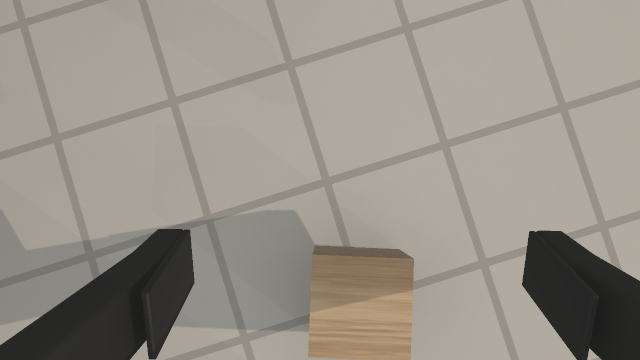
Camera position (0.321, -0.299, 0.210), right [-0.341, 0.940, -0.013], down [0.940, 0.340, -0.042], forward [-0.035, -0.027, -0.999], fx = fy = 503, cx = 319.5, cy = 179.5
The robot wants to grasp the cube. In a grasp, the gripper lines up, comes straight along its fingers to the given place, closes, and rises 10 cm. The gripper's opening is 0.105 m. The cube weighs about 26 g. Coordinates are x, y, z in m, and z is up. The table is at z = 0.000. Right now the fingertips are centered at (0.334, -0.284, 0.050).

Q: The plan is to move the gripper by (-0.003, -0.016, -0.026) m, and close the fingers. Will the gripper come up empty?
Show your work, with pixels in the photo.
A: Open fingertips: (175, 225) and (460, 226)
Their height above the table: 0.024 m
Way in: clear.
The fingers overlap it by 0.015 m from their tips.
They meet a corner or a slope.
That's too steep for friction to hold.
Answer: Yes
